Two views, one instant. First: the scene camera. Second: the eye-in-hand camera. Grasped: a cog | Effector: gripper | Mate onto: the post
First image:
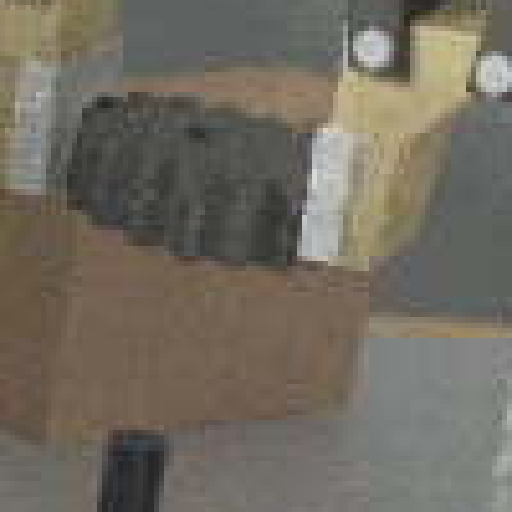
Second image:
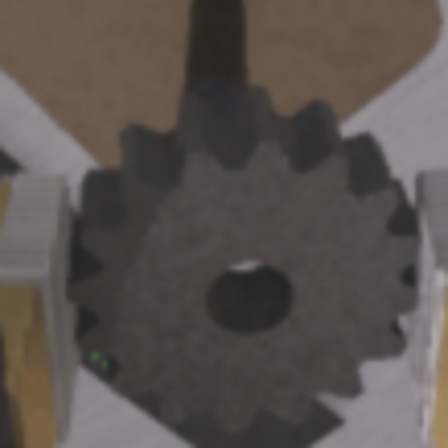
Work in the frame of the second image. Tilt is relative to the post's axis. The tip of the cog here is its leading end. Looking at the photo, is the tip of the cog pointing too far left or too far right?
It's pointing too far left.
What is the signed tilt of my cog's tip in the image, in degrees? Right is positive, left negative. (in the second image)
-5°
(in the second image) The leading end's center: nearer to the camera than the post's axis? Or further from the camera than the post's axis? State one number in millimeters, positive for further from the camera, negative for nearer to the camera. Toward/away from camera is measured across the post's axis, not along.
-1
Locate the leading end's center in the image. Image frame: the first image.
(197, 221)
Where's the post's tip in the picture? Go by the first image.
(138, 440)
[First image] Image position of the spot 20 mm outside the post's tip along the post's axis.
(162, 293)
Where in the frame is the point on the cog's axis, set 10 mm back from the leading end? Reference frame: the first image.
(217, 146)
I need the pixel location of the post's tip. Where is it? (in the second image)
(215, 105)
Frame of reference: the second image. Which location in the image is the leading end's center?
(239, 236)
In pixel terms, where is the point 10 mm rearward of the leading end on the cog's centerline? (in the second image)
(249, 293)
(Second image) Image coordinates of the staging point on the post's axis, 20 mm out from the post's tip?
(212, 191)
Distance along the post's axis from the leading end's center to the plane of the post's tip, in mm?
30 mm
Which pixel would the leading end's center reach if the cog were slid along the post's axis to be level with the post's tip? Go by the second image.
(238, 99)
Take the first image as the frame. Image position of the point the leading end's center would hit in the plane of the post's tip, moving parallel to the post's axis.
(161, 444)
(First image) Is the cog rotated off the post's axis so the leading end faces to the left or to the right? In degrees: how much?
Left, 5 degrees
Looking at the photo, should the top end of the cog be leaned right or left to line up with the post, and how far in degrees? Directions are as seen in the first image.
Left, 5°
